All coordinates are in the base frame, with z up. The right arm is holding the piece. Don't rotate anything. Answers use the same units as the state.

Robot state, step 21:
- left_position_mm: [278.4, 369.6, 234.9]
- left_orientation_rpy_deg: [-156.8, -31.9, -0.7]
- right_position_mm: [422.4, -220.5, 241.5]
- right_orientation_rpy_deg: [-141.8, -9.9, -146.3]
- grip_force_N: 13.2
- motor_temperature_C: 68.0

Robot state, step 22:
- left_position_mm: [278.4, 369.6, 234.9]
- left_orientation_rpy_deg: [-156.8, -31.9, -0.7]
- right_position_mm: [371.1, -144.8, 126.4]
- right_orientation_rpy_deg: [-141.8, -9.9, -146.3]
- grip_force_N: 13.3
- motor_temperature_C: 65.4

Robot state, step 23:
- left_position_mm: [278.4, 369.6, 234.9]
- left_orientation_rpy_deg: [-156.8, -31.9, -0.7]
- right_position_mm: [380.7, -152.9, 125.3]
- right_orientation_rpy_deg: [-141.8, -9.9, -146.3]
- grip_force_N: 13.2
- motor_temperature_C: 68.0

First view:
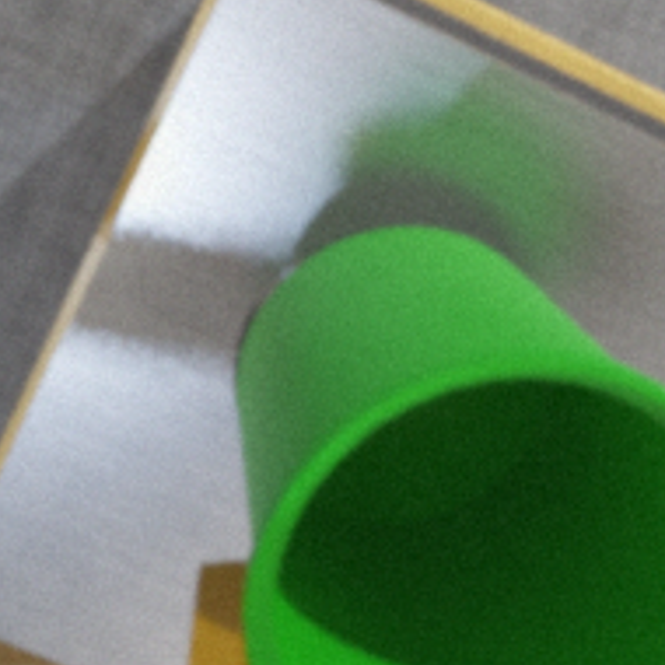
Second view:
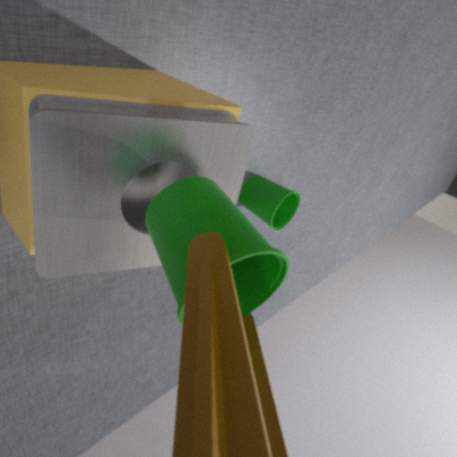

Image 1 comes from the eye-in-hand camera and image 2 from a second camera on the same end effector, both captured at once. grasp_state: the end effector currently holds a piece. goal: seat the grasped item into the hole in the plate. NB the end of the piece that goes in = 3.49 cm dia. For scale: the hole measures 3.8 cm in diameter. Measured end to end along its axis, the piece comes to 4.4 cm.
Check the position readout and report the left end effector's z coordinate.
234.9 mm
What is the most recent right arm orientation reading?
[-141.8, -9.9, -146.3]
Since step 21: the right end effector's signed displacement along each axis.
[-41.7, 67.6, -116.2]
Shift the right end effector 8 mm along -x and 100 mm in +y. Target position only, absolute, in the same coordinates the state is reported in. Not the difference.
[372.7, -52.9, 125.3]
